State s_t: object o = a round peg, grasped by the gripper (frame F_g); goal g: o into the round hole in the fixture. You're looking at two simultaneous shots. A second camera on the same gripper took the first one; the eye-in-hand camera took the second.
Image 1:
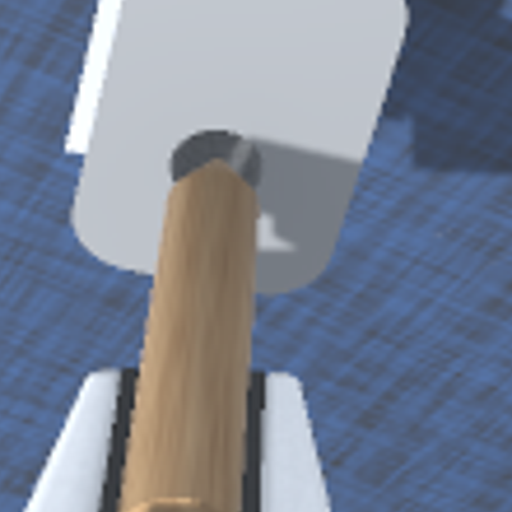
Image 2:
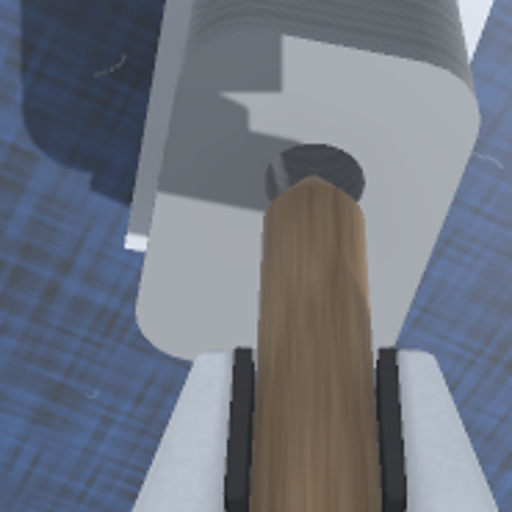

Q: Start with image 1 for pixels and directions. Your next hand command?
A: It's lined up and straight, so slide it straight in.
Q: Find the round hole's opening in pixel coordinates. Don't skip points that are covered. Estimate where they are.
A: (216, 167)
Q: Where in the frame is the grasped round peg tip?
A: (217, 168)
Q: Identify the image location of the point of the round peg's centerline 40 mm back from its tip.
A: (182, 484)
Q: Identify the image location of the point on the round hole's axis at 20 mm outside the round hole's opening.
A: (202, 303)
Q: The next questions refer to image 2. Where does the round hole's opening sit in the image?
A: (314, 183)
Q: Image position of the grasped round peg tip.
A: (313, 185)
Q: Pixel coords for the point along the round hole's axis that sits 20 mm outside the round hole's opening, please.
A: (314, 316)
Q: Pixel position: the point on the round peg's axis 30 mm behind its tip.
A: (315, 400)
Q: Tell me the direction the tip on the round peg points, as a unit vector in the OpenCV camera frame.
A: [-0.01, -0.62, 0.78]
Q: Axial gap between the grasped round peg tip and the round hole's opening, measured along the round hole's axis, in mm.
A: 0.2 mm
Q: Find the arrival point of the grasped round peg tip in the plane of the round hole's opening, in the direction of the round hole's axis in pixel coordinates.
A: (313, 184)
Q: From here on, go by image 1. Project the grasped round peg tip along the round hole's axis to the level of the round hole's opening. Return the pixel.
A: (217, 167)
